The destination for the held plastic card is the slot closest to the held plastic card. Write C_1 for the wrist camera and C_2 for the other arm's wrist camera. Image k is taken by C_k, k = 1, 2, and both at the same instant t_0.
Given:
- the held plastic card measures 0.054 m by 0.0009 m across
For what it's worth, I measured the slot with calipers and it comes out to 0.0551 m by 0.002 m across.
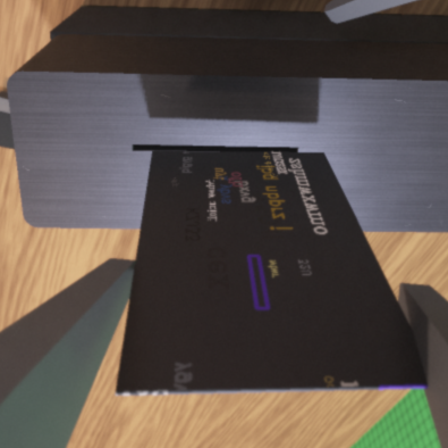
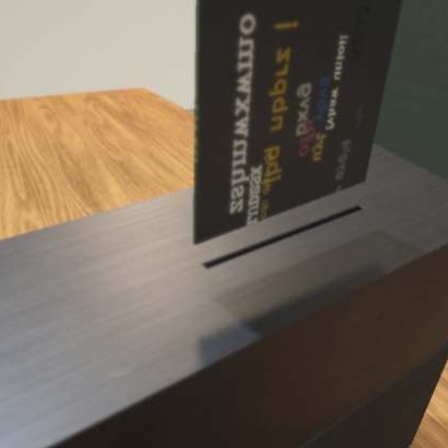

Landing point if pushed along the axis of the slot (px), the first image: (237, 138)
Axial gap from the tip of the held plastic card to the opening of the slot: 10.8 mm

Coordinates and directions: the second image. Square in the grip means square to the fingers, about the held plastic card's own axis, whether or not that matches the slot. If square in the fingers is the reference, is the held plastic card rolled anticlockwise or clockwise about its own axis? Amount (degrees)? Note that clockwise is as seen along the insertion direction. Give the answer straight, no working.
Clockwise, 1°
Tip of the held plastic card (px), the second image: (288, 209)
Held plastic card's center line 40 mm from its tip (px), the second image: (311, 26)
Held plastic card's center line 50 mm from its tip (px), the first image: (256, 253)

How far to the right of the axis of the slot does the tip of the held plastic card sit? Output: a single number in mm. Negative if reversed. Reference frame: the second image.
-1.7

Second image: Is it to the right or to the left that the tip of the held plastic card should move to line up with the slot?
Right

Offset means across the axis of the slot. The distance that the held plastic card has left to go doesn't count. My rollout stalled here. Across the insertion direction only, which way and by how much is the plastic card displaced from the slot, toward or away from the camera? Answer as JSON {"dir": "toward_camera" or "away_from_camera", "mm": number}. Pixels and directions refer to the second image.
{"dir": "toward_camera", "mm": 7.8}
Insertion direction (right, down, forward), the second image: [-0.14, 0.79, 0.60]
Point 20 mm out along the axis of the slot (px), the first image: (216, 177)
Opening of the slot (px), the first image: (215, 149)

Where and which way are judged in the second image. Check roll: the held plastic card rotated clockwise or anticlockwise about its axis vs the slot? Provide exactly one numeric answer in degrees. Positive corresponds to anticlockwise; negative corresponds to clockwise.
0
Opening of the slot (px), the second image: (291, 232)
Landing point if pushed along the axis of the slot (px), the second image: (282, 248)
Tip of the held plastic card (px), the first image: (238, 152)
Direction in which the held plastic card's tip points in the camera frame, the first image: [-0.05, -0.40, 0.92]
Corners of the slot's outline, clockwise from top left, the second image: (203, 263), (357, 205), (363, 208), (208, 267)

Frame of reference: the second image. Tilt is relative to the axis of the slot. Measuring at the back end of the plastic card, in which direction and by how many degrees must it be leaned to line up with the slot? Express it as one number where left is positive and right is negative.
-2°

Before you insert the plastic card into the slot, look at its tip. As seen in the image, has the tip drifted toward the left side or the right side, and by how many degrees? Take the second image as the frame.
The right side, 2 degrees
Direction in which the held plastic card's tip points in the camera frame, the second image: [-0.10, 0.79, 0.60]
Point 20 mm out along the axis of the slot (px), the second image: (304, 160)
